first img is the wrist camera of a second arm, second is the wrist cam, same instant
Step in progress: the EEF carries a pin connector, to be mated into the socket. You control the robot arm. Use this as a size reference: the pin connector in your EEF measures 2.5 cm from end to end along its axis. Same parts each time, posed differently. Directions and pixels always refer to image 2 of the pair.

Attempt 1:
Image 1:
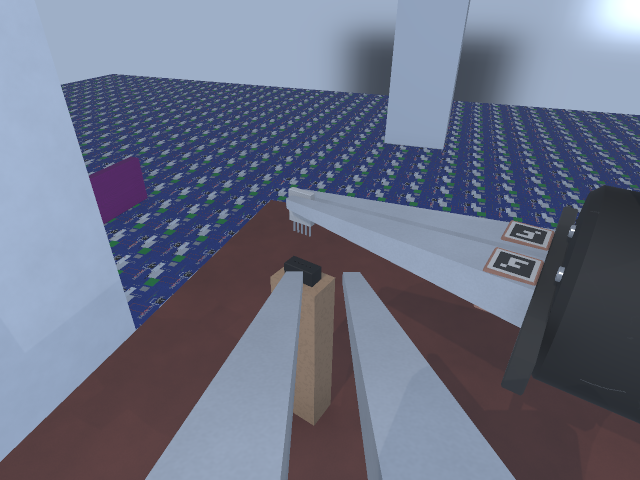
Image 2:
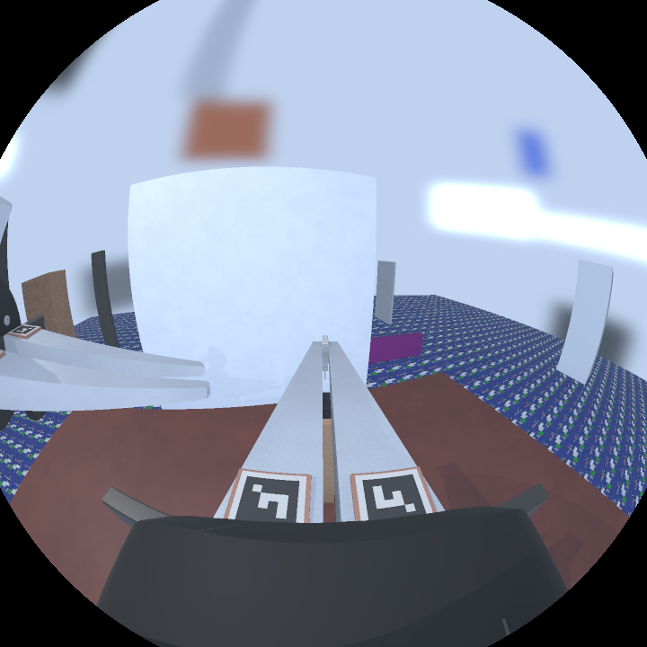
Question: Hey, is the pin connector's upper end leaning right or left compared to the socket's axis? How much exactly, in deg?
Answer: 0.0 deg
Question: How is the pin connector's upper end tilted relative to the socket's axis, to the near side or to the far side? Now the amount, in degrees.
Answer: 0.0 deg
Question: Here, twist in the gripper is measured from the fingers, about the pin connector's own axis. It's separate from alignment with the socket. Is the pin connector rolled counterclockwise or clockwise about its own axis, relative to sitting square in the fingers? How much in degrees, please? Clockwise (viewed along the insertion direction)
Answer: 0.0 deg
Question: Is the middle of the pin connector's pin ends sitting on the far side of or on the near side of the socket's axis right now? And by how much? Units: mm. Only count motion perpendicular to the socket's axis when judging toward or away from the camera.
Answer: 0.0 mm
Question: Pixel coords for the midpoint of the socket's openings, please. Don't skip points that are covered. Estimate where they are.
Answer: (324, 399)
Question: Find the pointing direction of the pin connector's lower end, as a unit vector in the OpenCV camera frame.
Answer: [-0.01, 0.95, 0.30]

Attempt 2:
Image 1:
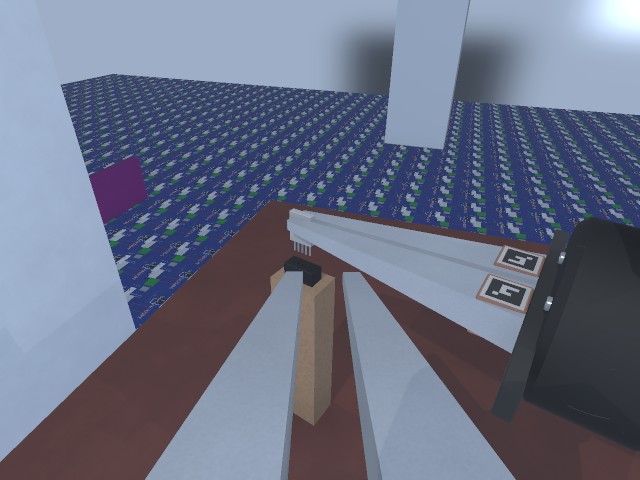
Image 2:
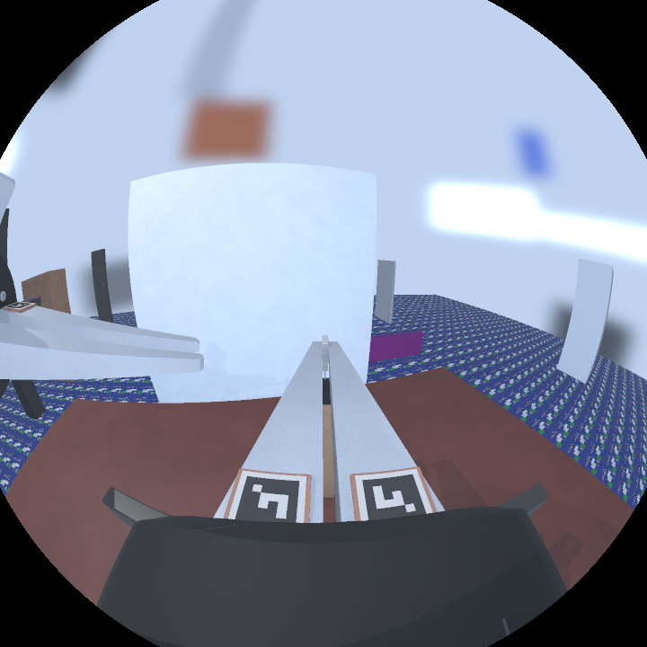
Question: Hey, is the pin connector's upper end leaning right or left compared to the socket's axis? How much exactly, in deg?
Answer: 0.0 deg
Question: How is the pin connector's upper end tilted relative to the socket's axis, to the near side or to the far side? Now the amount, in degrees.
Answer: 0.0 deg
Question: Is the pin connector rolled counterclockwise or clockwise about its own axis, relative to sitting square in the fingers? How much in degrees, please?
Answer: 0.0 deg
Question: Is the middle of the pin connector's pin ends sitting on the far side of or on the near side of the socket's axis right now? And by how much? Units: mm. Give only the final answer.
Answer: 0.0 mm
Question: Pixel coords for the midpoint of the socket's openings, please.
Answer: (324, 384)
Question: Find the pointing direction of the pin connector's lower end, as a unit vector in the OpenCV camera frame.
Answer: [-0.01, 0.96, 0.30]
